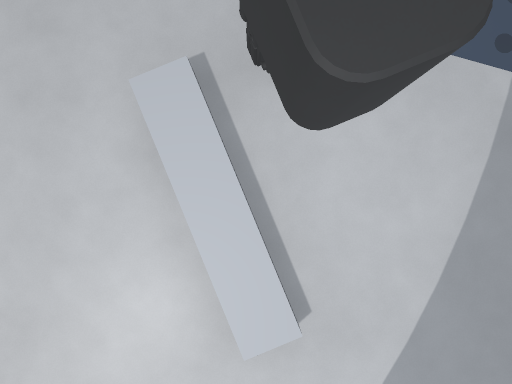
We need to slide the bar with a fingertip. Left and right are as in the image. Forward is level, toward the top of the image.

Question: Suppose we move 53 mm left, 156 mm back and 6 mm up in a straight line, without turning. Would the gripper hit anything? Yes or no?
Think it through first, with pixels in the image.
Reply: Path of the gripper's tip: [269, 48] to [180, 305]
Height above the table: 10 mm to 16 mm
After 55 mm, a finger hits the bar at [216, 129].
Answer: Yes
